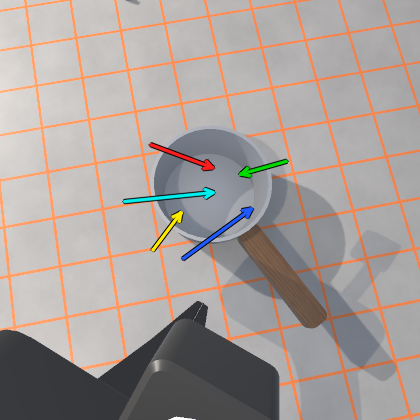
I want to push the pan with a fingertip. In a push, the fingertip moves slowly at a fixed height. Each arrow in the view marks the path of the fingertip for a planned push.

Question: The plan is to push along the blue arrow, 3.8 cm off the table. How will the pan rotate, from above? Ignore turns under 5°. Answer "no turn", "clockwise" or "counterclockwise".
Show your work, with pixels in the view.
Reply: The push goes from (183, 258) to (251, 209).
In the view, it goes mostly right.
The center of mass is at (214, 198). Projected to the push's height, it's at (215, 192).
The push's line passes below the center of mass.
Pushing right, below the center of mass, turns it counterclockwise.
Answer: counterclockwise
